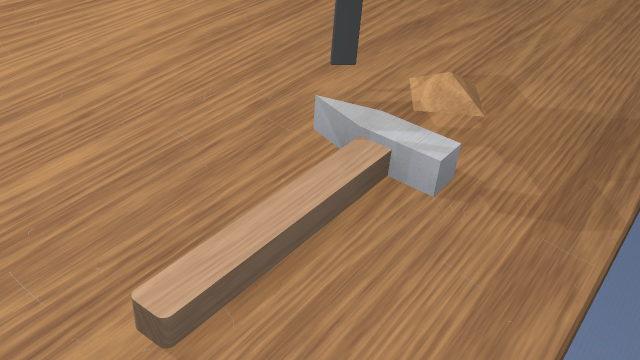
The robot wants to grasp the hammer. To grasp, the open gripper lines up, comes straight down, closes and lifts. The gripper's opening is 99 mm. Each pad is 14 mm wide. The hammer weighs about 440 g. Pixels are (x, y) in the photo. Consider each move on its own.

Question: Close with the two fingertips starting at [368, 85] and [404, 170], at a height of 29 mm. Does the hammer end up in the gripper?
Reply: No

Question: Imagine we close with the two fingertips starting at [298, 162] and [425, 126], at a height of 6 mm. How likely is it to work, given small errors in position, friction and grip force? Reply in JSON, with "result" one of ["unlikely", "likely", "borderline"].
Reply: {"result": "likely"}

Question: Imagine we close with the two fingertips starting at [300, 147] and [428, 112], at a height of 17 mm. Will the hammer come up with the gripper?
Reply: Yes.

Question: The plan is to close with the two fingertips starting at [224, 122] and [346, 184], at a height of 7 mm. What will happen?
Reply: A finger hits the hammer on the way in.

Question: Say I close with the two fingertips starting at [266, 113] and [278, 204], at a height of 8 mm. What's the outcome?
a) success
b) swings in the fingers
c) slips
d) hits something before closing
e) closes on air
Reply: d

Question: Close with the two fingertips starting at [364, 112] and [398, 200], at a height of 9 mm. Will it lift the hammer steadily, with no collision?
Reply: Yes.
